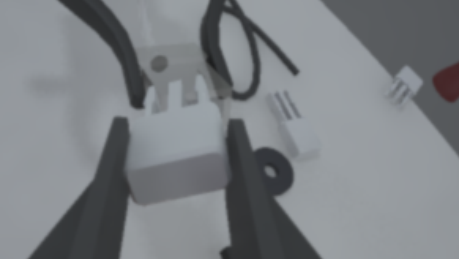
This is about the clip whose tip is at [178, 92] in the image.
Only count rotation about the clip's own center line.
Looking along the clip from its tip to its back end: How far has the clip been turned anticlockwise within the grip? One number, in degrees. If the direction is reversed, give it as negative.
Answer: -15.4
